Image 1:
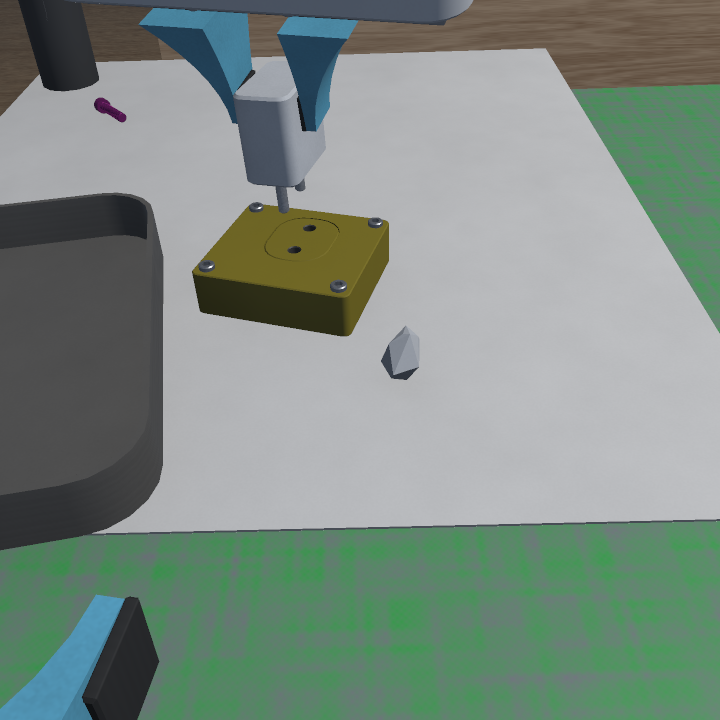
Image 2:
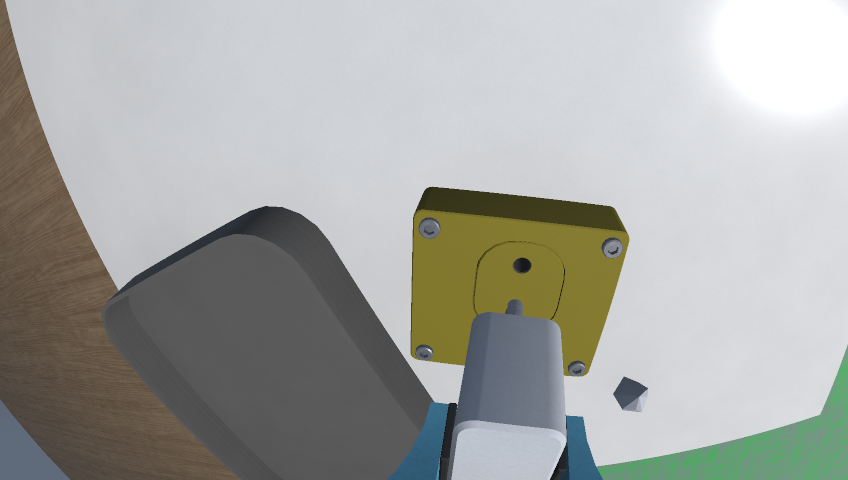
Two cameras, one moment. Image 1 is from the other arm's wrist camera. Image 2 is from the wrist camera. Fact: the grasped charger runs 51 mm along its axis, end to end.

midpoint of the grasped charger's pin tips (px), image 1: (292, 200)
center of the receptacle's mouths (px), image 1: (302, 238)
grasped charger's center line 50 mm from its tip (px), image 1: (276, 81)
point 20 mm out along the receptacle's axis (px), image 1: (298, 197)
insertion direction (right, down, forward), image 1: [0.03, 0.77, 0.64]
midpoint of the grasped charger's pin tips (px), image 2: (510, 329)
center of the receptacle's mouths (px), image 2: (517, 290)
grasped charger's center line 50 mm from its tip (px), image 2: (499, 474)
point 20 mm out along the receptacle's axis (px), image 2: (518, 328)
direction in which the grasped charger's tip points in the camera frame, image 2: [0.18, -0.50, 0.85]
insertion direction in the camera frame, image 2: [0.15, -0.48, 0.86]
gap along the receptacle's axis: 19 mm
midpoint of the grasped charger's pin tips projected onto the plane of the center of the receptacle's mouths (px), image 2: (510, 293)
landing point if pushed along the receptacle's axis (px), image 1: (296, 239)
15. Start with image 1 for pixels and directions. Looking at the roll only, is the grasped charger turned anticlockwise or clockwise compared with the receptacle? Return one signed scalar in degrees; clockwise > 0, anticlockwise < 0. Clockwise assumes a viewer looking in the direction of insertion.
0.0
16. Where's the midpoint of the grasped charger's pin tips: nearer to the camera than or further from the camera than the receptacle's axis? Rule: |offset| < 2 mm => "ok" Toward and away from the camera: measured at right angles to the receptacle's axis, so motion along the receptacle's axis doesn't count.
ok
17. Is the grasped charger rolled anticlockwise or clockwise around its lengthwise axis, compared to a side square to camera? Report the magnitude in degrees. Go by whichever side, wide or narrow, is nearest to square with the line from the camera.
clockwise, 24.7 deg
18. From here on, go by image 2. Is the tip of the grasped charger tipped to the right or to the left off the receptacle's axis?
right
